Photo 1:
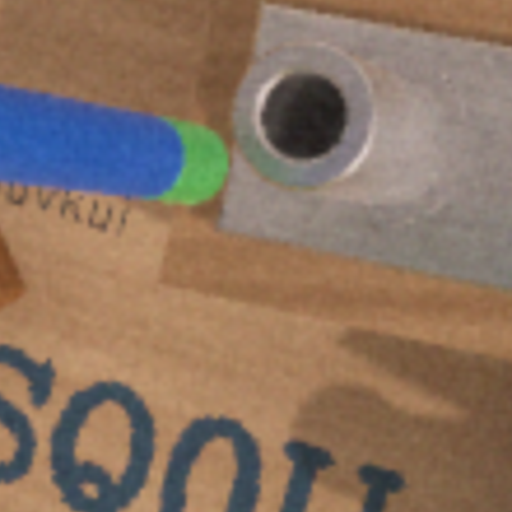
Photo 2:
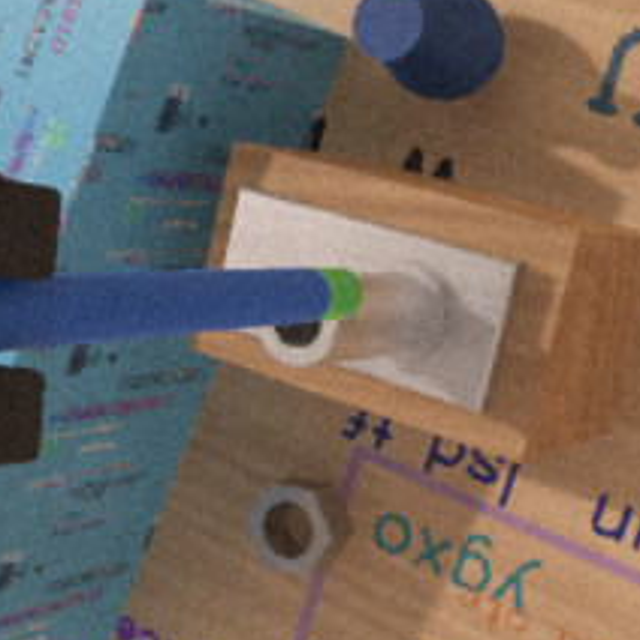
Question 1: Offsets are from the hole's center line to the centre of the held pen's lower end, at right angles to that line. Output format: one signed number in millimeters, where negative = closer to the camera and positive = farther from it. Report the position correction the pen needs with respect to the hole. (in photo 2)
9.9
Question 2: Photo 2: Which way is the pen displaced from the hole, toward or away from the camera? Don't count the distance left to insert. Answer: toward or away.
toward
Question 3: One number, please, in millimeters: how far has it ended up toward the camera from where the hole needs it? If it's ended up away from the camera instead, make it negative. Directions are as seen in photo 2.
+9.9 mm
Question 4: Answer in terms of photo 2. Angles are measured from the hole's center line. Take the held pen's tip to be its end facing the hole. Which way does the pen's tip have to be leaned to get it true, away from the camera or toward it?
Toward
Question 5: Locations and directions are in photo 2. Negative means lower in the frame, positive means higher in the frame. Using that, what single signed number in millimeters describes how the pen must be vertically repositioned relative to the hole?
-3.5 mm
